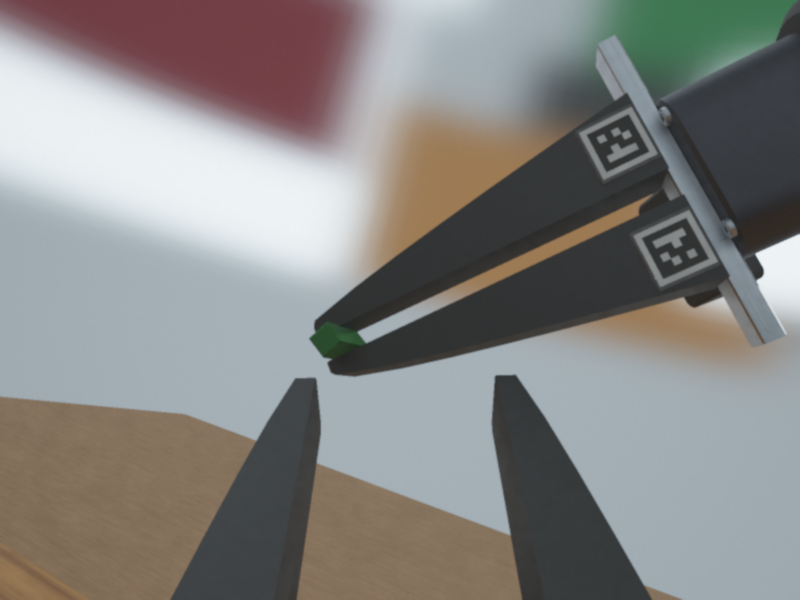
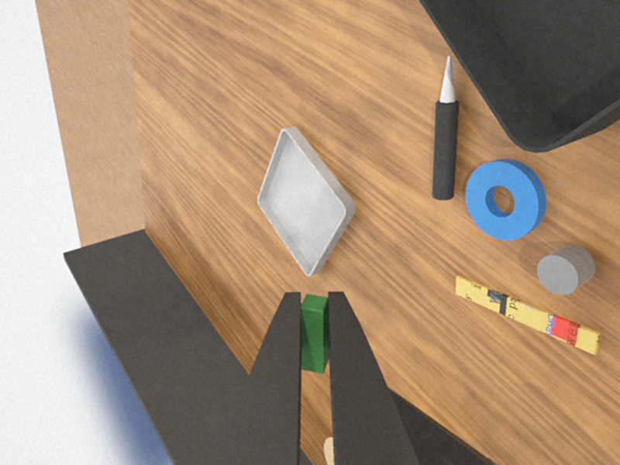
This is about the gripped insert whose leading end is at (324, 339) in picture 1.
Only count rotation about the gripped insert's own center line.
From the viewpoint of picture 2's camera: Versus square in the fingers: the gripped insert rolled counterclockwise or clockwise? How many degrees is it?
17° clockwise

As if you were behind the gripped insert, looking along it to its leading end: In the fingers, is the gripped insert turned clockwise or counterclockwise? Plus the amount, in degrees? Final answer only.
17° clockwise

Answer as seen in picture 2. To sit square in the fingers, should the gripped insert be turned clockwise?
No
